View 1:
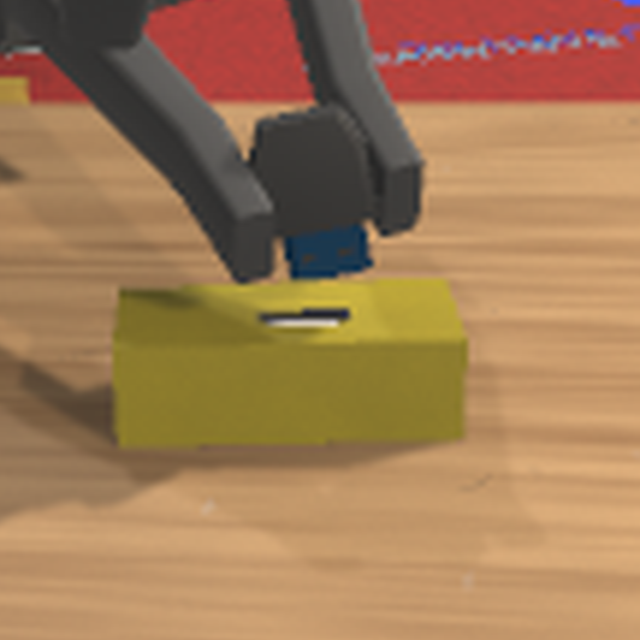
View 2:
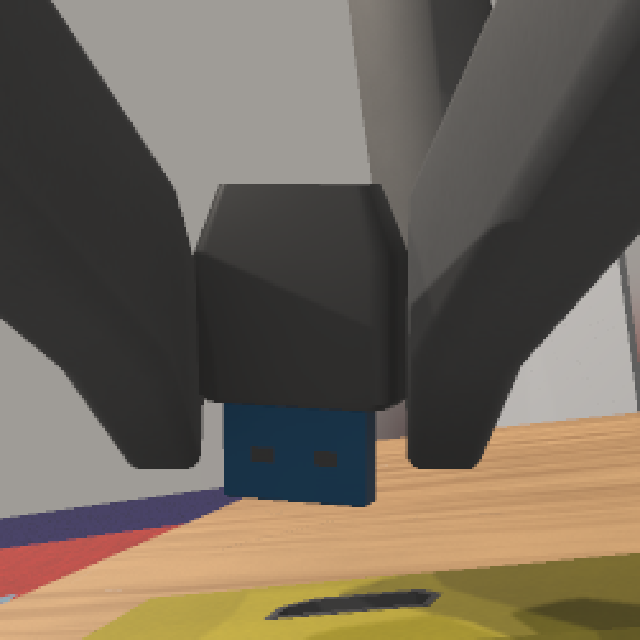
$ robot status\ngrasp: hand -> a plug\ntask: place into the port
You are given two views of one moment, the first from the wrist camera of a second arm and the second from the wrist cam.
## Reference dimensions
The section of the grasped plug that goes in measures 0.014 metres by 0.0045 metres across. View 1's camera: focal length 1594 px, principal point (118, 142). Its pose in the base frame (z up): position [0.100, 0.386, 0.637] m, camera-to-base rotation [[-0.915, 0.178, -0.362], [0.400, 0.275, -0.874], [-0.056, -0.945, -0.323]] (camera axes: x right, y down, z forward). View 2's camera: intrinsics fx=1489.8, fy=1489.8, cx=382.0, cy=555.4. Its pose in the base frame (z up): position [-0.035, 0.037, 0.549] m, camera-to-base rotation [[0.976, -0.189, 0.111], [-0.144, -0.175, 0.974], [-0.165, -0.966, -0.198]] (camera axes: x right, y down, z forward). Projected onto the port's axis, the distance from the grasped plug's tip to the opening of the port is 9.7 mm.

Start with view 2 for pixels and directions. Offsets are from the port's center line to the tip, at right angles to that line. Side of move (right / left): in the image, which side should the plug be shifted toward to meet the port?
Right
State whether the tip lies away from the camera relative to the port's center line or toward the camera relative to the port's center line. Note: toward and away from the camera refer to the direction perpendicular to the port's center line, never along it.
Away
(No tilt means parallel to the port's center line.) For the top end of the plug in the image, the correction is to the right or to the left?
left
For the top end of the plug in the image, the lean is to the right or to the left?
right
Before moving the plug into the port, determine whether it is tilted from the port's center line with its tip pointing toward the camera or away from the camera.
Away
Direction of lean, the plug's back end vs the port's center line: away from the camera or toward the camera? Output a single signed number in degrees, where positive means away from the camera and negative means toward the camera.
-3.8
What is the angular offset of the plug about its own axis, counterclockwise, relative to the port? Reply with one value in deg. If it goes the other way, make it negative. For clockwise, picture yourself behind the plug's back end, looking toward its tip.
-2.1
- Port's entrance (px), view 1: (303, 317)
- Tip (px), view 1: (331, 272)
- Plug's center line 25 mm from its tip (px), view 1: (302, 134)
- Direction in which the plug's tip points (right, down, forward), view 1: [0.23, 0.92, 0.31]
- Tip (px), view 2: (304, 497)
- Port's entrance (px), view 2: (356, 603)
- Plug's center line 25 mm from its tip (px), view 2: (300, 221)
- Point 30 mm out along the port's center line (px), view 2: (297, 272)
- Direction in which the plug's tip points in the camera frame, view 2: [0.00, 0.97, 0.25]
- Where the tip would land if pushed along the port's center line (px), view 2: (322, 597)
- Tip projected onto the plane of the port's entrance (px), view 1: (332, 325)
